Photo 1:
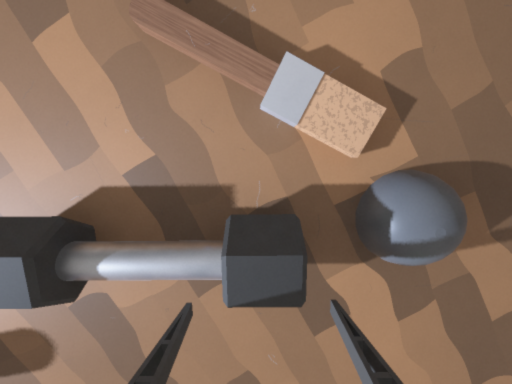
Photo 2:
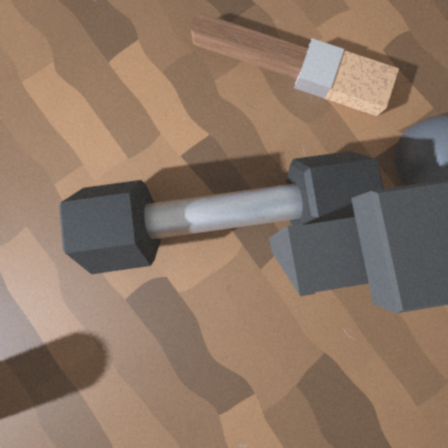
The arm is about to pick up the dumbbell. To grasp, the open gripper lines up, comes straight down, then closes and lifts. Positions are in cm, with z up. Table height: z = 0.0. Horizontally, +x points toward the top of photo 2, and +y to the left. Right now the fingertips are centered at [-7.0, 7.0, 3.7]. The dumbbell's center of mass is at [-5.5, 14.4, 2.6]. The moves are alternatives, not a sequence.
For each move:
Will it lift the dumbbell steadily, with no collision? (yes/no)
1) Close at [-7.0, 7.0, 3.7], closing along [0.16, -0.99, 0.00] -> no
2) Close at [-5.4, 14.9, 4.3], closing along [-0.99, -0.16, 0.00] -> no
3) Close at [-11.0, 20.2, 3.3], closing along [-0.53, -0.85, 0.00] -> no
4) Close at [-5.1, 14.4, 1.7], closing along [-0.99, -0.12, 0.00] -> yes
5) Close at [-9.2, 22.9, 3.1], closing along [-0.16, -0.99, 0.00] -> no
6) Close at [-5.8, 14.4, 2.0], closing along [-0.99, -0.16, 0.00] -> yes
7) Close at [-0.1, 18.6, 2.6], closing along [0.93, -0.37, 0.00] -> no
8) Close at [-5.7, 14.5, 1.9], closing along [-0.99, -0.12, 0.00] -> yes
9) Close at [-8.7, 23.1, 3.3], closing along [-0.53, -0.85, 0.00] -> no
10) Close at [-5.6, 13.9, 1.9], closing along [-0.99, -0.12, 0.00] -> yes
